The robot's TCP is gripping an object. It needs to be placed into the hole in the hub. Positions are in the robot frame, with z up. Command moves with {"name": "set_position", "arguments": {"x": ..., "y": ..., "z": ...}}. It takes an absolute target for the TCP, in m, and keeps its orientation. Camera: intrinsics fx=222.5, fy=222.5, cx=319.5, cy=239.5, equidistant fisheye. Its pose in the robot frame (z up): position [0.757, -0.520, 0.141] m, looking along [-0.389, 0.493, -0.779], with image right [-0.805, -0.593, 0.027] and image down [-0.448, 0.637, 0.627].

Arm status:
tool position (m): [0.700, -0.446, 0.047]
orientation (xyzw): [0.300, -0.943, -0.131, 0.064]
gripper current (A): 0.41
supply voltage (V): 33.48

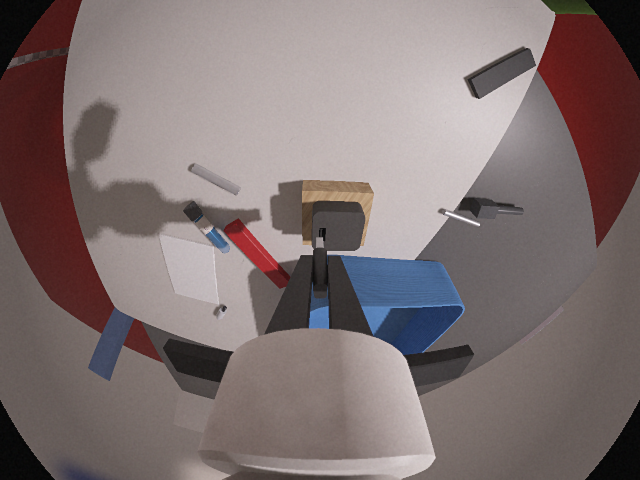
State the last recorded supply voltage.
33.48 V
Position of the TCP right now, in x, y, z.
[0.700, -0.446, 0.047]
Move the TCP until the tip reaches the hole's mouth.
{"name": "set_position", "arguments": {"x": 0.696, "y": -0.444, "z": 0.032}}
